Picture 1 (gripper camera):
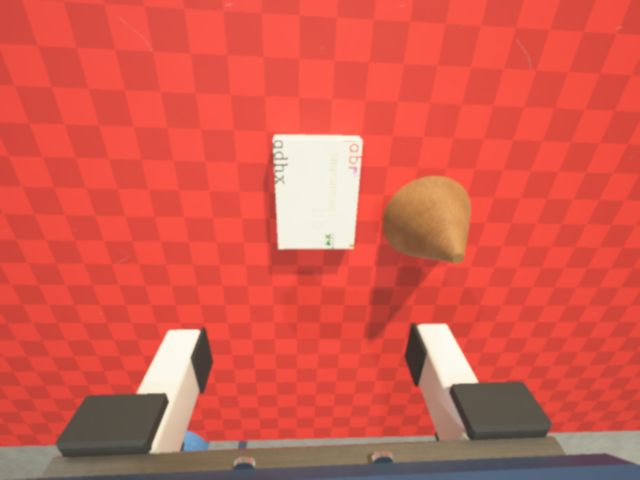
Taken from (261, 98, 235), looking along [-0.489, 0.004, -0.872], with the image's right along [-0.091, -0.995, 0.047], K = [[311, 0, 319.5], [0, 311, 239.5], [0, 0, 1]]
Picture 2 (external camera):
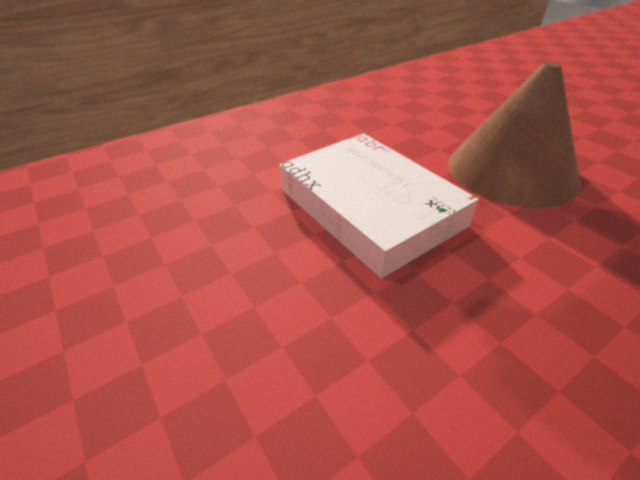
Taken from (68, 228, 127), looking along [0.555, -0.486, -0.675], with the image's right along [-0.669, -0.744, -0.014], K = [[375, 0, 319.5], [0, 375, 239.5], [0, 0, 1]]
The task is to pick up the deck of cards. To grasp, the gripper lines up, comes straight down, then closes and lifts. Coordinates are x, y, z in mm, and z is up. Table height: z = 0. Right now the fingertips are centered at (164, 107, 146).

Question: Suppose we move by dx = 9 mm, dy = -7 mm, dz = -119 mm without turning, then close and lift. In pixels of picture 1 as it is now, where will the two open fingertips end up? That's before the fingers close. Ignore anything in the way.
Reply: (259, 205) and (369, 204)

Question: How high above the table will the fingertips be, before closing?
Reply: 27 mm

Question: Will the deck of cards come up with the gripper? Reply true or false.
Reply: false

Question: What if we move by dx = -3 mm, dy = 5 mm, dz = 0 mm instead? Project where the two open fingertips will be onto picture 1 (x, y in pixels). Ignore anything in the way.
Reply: (200, 351) and (395, 346)

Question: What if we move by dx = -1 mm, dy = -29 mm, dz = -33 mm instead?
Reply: (286, 287) and (445, 284)

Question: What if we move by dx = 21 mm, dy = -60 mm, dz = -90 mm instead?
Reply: (335, 196) and (461, 196)

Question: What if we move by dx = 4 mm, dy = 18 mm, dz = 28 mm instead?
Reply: (125, 409) and (376, 401)

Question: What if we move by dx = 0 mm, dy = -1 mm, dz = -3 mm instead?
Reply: (215, 337) and (408, 333)

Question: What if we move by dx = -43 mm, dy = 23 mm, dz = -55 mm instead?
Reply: (215, 328) and (343, 325)

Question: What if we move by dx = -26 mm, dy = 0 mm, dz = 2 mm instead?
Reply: (224, 389) and (406, 384)

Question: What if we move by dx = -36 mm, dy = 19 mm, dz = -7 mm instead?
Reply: (194, 389) and (361, 384)
